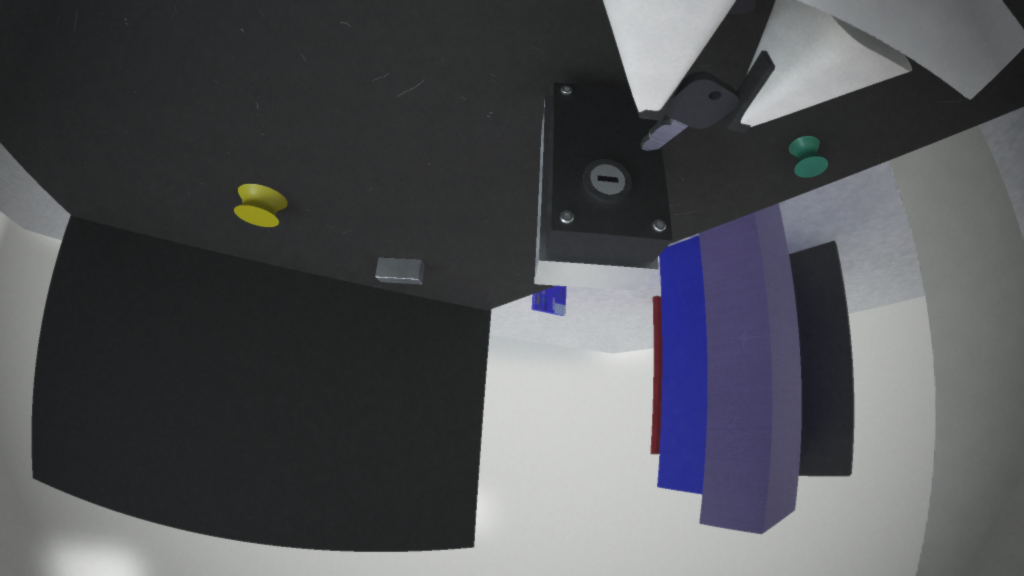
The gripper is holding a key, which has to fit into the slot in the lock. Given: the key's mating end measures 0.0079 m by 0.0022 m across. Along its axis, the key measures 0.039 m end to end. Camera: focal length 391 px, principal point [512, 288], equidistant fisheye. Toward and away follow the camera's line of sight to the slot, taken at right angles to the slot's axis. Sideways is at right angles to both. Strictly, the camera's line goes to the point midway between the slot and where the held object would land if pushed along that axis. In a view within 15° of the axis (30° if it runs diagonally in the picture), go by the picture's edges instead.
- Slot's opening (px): [608, 179]
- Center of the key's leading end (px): [644, 147]
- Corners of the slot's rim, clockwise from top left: [597, 175], [618, 177], [618, 182], [597, 180]
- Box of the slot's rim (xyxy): [597, 175, 618, 182]
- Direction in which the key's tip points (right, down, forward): [-0.36, 0.23, 0.91]
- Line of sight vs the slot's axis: 35 degrees
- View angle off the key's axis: 53 degrees
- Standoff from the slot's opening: 22.2 mm
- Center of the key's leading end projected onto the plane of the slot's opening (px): [627, 180]
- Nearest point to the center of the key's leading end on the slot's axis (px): [621, 145]
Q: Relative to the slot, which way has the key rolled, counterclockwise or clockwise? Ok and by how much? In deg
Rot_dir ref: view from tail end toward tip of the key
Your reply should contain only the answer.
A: 4 degrees counterclockwise
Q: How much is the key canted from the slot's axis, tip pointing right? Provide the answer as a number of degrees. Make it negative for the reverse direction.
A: -20
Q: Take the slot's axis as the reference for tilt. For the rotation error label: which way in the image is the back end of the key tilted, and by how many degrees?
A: Right, 20°
